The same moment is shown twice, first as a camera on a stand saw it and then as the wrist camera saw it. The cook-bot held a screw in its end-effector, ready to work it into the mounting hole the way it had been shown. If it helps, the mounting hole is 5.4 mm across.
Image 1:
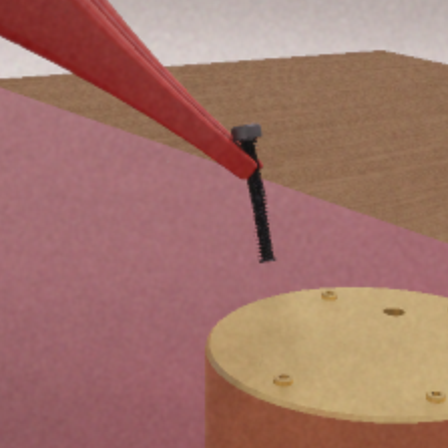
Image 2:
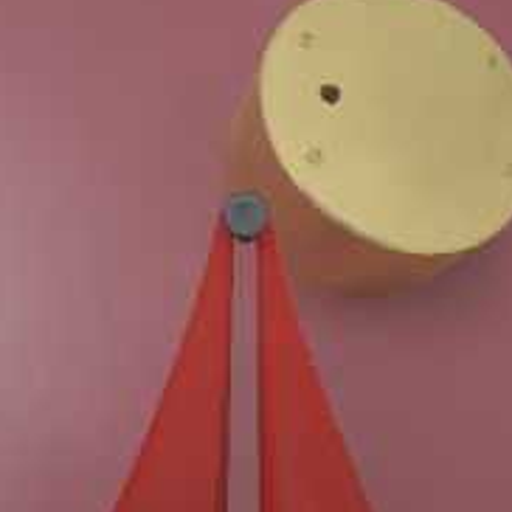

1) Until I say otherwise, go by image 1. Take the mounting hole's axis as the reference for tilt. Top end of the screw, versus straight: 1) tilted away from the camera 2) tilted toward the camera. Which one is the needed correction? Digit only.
2
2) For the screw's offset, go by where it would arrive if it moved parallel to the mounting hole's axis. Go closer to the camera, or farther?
Closer.
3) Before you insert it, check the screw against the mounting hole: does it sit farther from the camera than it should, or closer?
Farther
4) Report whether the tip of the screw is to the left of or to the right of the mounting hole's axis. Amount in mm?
31.8 mm left
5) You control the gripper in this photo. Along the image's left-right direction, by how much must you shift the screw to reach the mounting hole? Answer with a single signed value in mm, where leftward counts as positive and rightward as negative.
-31.8 mm
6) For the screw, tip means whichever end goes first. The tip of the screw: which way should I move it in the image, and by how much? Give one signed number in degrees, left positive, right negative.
12°
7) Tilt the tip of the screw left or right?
Left
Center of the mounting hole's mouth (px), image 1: (394, 311)
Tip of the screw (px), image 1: (268, 261)
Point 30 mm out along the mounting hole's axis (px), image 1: (402, 190)
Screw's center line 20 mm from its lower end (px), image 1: (255, 184)
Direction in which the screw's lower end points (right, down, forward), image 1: [0.15, 0.98, 0.12]
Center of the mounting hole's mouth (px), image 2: (330, 93)
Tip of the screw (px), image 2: (245, 231)
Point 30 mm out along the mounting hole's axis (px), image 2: (375, 23)
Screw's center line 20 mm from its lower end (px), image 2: (245, 223)
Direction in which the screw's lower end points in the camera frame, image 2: [0.01, 0.20, 0.98]
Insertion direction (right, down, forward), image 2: [-0.21, 0.42, 0.88]
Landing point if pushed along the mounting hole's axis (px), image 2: (243, 234)
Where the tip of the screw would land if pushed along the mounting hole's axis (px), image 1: (268, 268)
